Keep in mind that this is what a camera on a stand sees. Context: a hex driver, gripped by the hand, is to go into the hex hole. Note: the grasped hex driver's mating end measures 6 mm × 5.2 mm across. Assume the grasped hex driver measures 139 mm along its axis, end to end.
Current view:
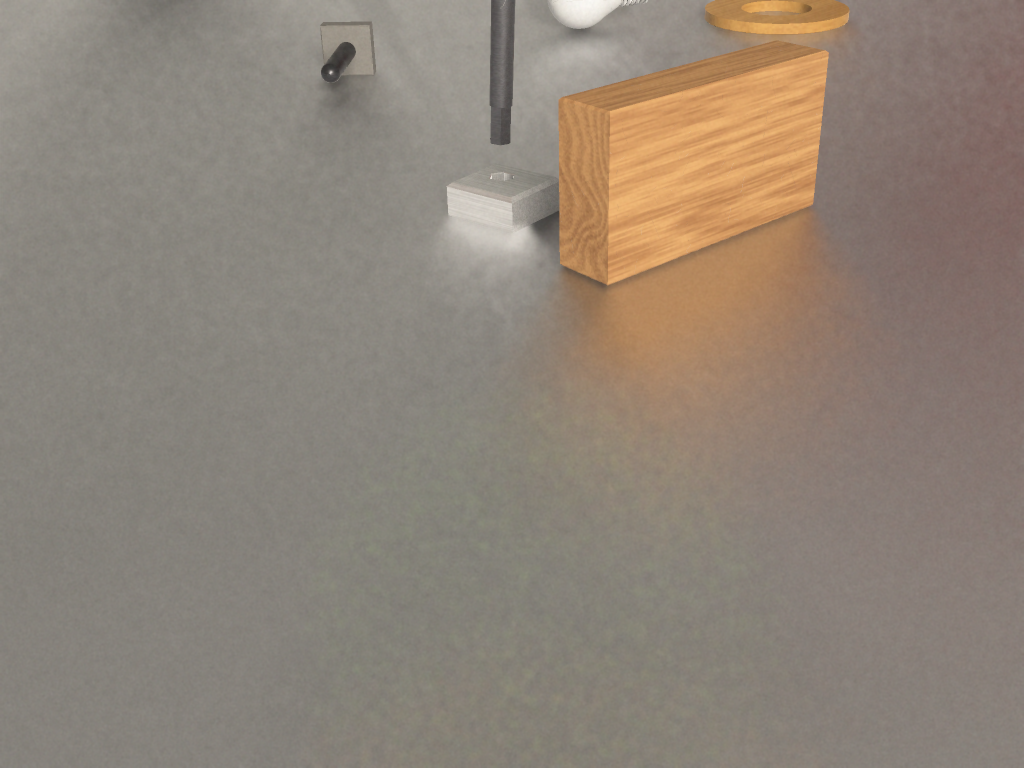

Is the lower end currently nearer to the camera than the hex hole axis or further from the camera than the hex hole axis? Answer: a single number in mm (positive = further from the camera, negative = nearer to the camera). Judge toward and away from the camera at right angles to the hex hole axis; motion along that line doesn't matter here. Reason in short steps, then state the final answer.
Lower end at [500, 142], hex hole at [501, 176]
Gap along the axis ≈ 9.3 mm
Pushed straight in, it lands at [501, 176]
Its miss has a component of 0.2 px further from the camera
Scale that way ≈ 1.26 px/mm
Offset = 0.2 / 1.26 = 0.2 mm
So: 0.2

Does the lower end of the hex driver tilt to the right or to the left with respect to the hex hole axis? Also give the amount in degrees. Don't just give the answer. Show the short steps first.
Lower end at [500, 142]
30 mm back along its center line: [502, 25]
If it were straight, that would be at [496, 25]
The difference has a component of 6.5 px to the right
At about 3.99 px/mm, that's 6.5 / 3.99 = 1.6 mm
Its upper end leans asin(1.6 / 30) = 3° that way, so its lower end points to the left
So: Left, 3°
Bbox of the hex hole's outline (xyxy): [489, 172, 513, 180]
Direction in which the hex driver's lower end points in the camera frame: [-0.03, 0.87, 0.49]
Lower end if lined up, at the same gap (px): [500, 142]
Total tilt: 3°
